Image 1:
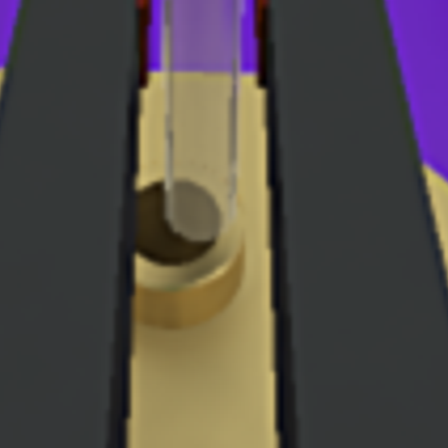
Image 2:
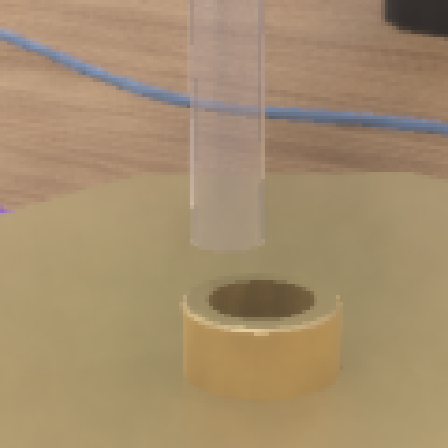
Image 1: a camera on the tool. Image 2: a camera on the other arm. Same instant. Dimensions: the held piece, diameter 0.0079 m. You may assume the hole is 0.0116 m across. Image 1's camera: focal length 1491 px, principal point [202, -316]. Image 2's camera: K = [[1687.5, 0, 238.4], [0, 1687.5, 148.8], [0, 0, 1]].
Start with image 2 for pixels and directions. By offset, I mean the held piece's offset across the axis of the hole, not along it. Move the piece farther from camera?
No
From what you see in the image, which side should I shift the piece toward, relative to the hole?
The right
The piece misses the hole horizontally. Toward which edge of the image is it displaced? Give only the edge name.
left
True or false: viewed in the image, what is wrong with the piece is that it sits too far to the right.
False
